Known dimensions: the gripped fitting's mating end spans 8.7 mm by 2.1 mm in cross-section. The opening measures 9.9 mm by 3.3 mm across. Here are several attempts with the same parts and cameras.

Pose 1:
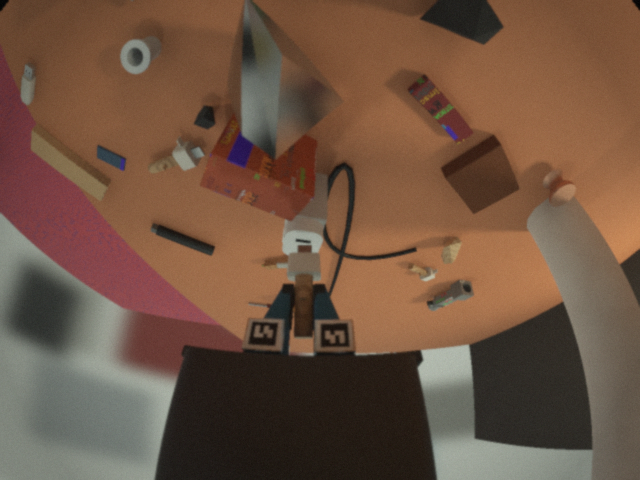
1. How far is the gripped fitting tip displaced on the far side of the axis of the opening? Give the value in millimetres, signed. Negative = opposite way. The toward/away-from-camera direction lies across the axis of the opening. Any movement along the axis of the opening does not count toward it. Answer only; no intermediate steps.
-8.5
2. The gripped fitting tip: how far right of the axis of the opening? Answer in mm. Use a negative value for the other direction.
1.3
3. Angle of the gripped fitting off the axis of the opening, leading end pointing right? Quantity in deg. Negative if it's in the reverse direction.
-2
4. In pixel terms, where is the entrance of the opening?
[303, 241]
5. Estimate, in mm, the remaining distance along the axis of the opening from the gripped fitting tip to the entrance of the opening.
8.9 mm

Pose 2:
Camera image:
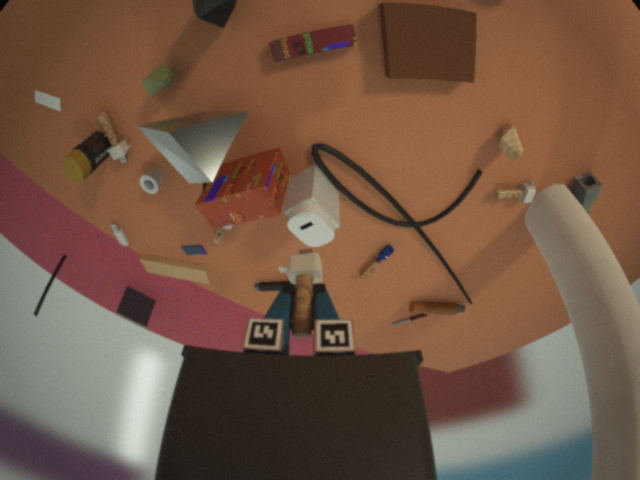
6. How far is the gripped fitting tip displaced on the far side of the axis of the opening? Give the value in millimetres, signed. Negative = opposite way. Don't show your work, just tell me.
-1.7
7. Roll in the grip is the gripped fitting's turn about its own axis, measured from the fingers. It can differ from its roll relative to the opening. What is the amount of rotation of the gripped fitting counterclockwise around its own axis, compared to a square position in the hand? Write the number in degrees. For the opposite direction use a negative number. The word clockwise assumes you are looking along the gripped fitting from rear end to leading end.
11
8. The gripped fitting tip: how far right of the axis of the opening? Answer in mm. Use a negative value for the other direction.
1.5
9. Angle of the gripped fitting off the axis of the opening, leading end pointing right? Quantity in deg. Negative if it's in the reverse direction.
-2
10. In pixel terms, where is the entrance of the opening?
[306, 226]
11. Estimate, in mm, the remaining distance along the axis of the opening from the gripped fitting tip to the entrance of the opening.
23.2 mm

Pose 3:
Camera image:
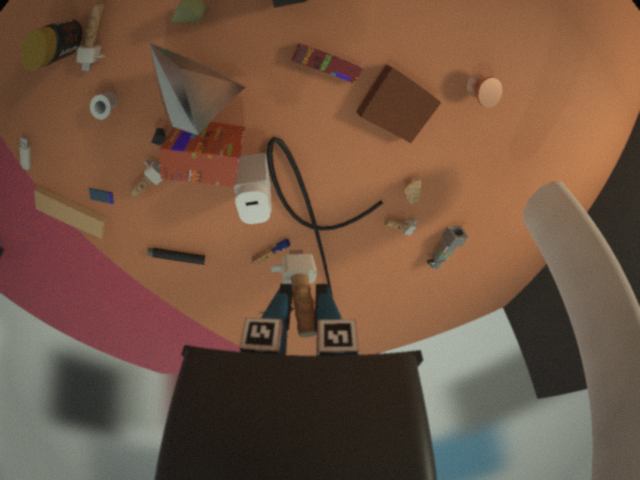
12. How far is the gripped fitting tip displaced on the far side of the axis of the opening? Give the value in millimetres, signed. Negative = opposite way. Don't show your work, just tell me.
-5.1
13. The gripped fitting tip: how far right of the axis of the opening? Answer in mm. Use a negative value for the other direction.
29.0
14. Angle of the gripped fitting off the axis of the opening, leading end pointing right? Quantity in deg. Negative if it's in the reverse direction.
1
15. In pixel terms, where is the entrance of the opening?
[251, 203]
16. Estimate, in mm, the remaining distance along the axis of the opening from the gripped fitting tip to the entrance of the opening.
54.0 mm

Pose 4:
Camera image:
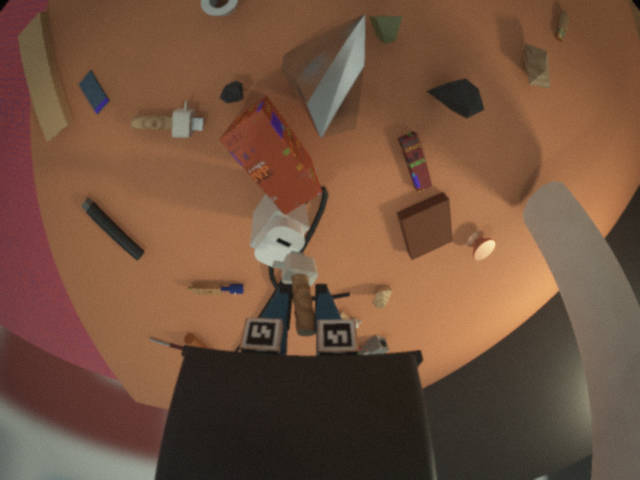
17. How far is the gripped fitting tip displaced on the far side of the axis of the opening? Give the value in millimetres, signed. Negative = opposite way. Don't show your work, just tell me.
5.3
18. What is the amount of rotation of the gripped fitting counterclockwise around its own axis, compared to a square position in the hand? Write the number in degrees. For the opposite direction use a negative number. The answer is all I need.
-23
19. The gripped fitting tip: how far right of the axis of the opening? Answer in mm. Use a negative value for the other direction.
8.0
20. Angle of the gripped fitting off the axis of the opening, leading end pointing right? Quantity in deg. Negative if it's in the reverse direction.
0
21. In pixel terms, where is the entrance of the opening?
[283, 242]
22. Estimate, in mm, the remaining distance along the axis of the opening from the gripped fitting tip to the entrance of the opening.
4.8 mm

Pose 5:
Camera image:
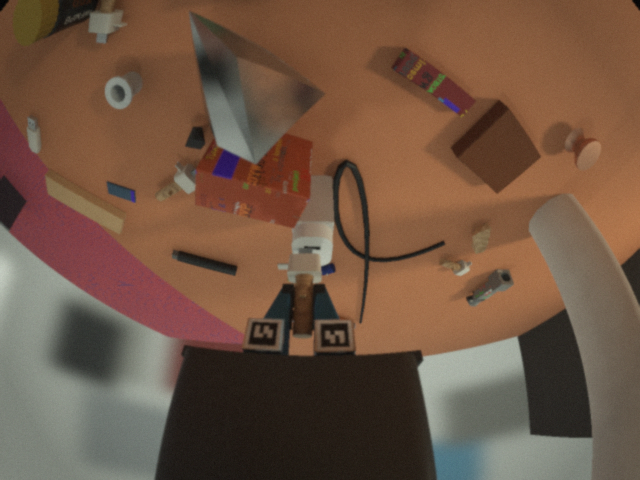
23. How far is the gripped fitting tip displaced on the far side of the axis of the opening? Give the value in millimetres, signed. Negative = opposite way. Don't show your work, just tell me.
0.8
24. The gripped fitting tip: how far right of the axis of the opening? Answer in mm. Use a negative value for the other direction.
-4.1
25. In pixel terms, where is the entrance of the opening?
[312, 248]
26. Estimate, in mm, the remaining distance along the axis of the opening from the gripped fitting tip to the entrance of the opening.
0.2 mm

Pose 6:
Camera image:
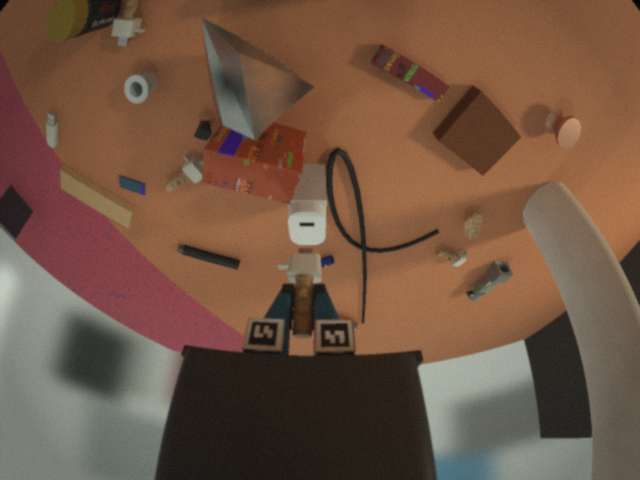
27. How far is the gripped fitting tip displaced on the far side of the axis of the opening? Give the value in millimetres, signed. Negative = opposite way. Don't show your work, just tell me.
0.0
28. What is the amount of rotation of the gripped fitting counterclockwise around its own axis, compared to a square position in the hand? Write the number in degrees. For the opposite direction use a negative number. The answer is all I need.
0
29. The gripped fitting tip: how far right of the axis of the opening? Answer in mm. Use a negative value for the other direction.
0.0
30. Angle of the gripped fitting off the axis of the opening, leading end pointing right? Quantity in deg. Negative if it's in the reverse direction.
0
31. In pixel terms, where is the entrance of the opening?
[306, 224]
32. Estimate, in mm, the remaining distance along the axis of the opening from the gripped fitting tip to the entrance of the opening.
20.7 mm

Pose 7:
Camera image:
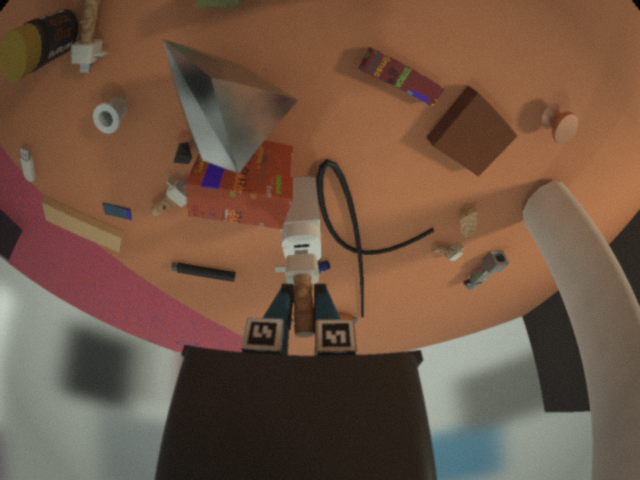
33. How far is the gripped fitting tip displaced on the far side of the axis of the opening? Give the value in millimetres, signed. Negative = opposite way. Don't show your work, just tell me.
-3.6
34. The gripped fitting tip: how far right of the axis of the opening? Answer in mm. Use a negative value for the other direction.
-0.4
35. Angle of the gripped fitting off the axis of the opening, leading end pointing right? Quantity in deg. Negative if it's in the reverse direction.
1
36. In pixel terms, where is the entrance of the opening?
[301, 246]
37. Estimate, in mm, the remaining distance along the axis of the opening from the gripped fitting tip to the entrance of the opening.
6.3 mm
